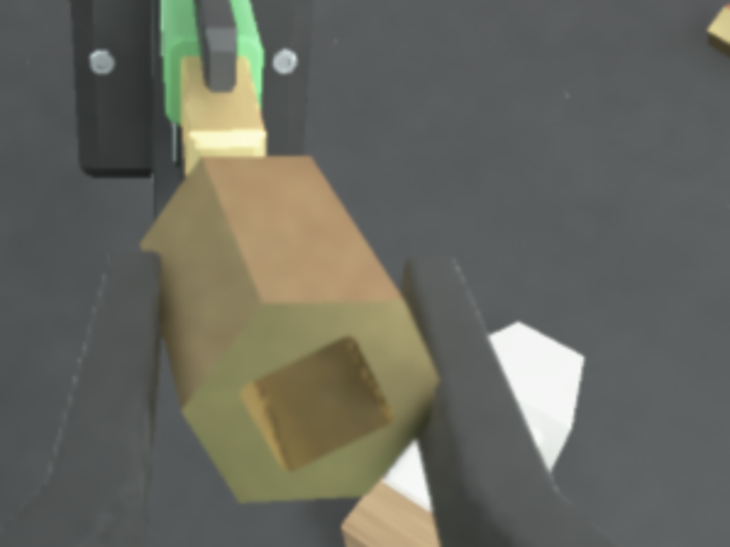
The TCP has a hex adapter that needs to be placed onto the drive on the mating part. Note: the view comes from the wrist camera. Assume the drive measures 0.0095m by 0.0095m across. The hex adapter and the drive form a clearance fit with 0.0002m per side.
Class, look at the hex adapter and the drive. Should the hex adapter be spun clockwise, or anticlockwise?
clockwise

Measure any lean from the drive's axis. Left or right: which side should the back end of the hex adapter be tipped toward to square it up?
Left

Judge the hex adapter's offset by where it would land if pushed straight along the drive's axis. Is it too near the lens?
Yes

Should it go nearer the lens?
No

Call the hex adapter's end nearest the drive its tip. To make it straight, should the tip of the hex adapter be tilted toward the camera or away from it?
The tip should be tilted 2° toward the camera.

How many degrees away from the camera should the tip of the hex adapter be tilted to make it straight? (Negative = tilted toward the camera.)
-2°

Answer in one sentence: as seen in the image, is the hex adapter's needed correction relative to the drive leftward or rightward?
Its needed correction is leftward.

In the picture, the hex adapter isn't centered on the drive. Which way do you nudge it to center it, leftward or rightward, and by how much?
Leftward, 1.0 mm

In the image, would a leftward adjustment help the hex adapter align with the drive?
Yes
